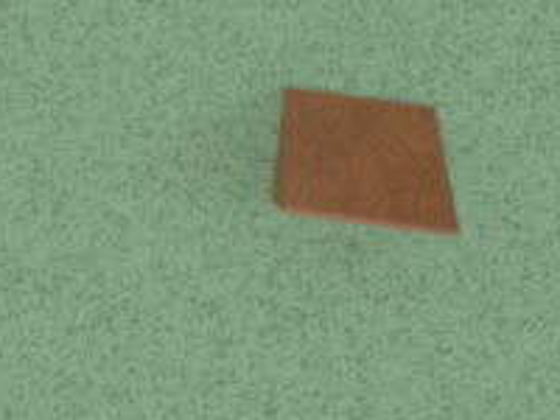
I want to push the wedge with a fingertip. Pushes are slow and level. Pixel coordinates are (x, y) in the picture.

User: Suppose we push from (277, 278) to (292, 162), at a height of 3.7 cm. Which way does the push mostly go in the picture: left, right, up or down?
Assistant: up

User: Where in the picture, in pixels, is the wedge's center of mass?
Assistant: (358, 172)

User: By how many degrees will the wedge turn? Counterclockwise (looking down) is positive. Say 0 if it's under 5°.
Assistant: -39
